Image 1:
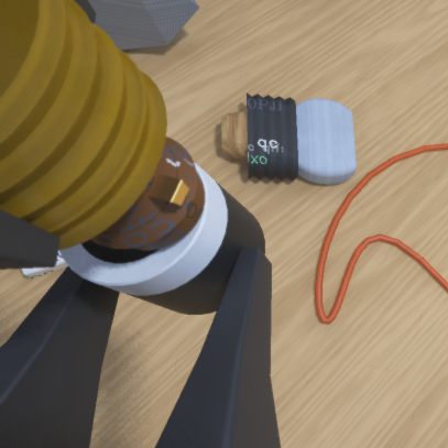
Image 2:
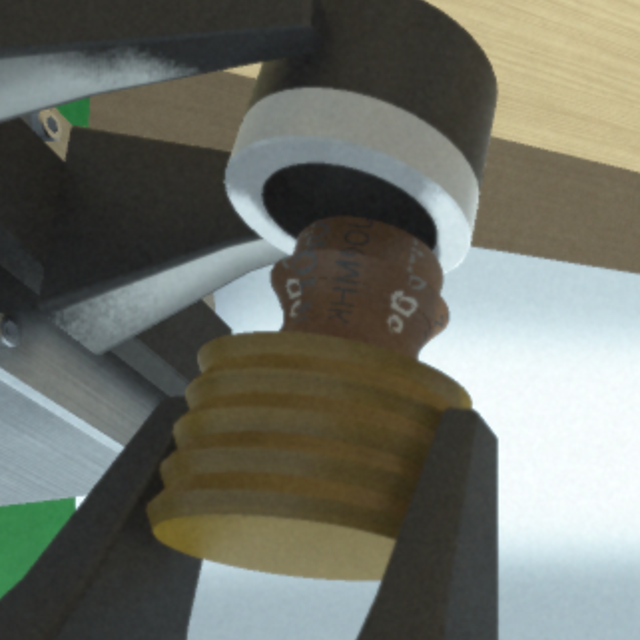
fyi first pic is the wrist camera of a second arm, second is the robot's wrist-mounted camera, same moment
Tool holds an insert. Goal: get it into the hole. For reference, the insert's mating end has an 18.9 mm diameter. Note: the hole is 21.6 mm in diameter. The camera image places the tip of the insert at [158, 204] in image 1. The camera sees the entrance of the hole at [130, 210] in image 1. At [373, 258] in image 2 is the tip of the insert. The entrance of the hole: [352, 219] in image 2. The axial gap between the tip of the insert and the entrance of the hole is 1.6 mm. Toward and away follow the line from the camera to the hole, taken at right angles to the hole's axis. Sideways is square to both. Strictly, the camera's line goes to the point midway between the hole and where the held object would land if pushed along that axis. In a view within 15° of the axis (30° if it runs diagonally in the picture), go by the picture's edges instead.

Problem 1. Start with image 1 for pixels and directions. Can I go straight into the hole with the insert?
Not yet. Move the insert 3.7 mm toward the bottom of the picture and 5.3 mm further from the camera. Then slide it straight in.
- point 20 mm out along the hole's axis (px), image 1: [46, 160]
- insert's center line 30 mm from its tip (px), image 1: [24, 117]
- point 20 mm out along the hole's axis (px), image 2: [319, 346]
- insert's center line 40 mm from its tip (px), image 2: [305, 527]
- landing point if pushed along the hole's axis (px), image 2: [375, 248]
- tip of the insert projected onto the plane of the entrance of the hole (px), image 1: [163, 208]
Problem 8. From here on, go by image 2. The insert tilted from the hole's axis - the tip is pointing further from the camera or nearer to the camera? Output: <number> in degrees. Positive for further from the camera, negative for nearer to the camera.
-0.6
